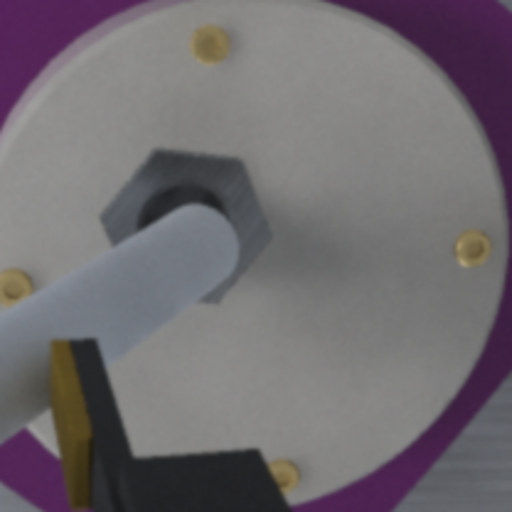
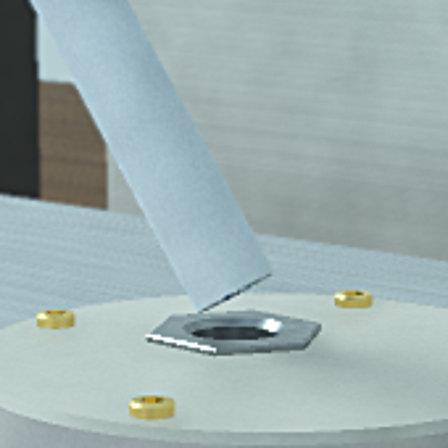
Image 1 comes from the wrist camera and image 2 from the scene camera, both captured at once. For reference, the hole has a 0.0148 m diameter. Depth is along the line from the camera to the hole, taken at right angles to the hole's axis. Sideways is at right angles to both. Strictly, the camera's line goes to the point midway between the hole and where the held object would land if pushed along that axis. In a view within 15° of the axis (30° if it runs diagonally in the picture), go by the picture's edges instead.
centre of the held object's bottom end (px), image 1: [199, 245]
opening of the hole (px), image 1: [187, 228]
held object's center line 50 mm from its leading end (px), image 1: [39, 351]
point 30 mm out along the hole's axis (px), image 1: [210, 276]
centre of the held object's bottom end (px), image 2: [236, 293]
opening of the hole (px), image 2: [234, 328]
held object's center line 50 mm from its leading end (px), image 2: [94, 28]
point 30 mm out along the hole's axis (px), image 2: [234, 148]
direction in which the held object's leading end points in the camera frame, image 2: [0.47, 0.88, -0.13]
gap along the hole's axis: 6 mm
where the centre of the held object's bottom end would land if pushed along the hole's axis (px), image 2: [236, 330]
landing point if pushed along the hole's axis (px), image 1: [194, 236]
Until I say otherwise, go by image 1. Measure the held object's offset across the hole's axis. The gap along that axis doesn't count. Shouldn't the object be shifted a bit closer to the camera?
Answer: Yes
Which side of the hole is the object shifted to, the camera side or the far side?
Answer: The far side, 2 mm.
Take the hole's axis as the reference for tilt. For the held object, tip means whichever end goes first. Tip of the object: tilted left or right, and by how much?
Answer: Right by 30°
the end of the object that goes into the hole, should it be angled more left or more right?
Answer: left
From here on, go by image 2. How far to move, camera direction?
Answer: 2 mm away from the camera.
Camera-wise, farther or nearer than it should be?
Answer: Nearer
